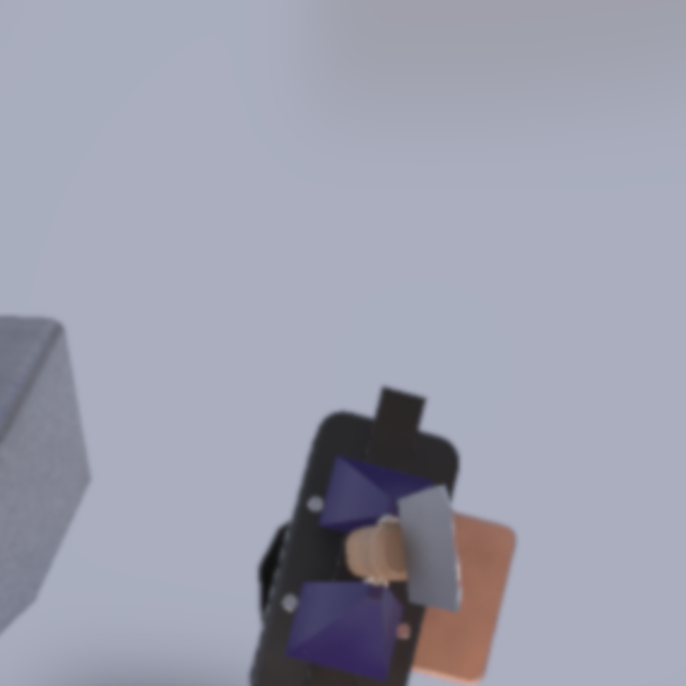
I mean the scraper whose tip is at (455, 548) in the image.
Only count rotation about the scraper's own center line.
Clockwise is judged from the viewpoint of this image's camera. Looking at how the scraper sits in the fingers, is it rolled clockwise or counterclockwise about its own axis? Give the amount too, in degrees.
Counterclockwise, 21°
